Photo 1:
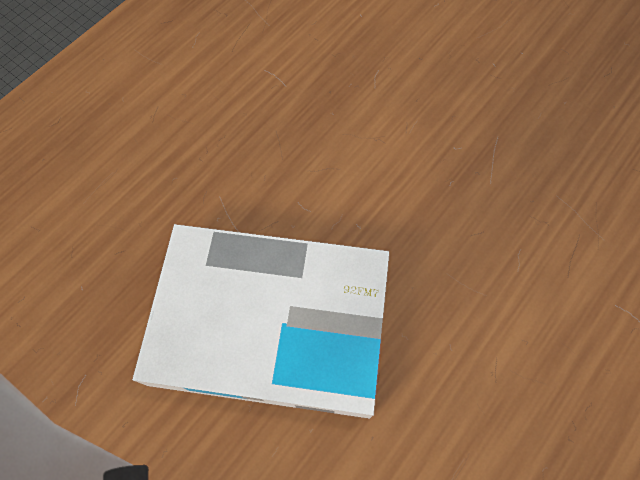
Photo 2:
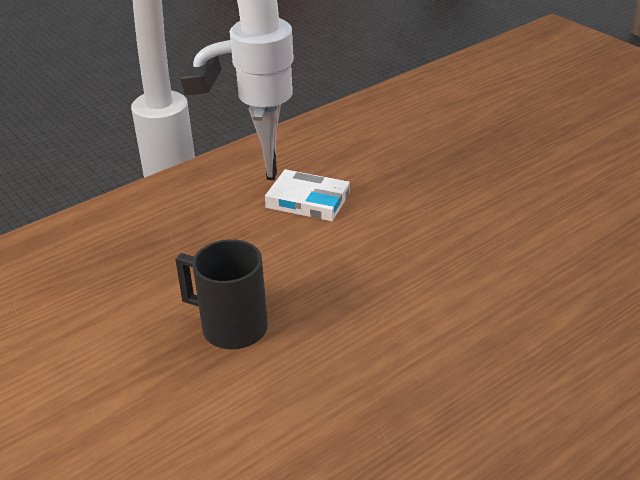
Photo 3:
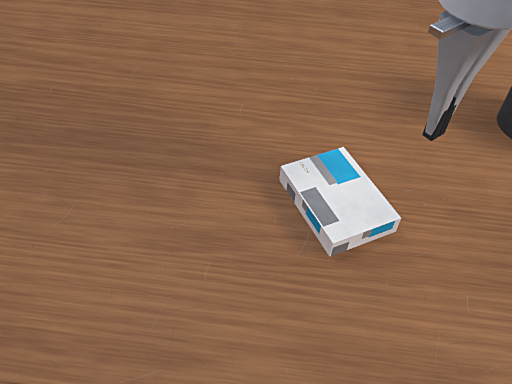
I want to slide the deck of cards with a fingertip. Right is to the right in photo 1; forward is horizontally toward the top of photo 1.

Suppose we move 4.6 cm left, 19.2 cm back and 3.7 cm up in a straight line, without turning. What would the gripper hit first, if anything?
Nothing
